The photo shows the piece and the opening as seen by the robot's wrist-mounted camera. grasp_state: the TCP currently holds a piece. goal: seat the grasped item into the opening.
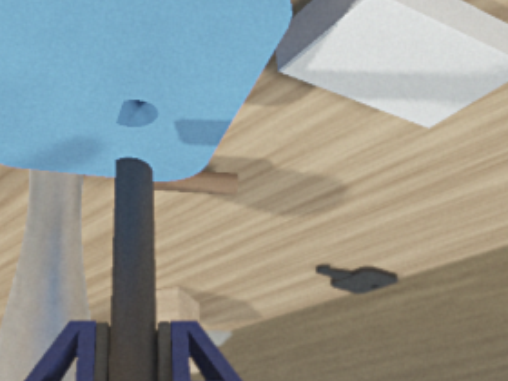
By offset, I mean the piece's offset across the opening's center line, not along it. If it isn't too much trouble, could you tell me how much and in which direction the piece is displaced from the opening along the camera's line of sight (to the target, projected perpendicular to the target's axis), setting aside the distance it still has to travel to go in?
3.5 mm away from the camera
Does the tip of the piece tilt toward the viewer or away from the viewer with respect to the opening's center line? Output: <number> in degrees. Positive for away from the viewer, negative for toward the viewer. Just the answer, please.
16
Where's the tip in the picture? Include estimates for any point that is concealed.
(129, 172)
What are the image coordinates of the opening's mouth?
(133, 113)
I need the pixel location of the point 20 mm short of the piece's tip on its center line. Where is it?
(128, 249)
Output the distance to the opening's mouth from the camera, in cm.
15.0 cm
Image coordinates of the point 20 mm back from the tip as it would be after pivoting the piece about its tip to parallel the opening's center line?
(128, 263)
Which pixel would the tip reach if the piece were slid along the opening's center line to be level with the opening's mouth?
(129, 122)
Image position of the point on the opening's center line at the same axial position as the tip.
(133, 164)
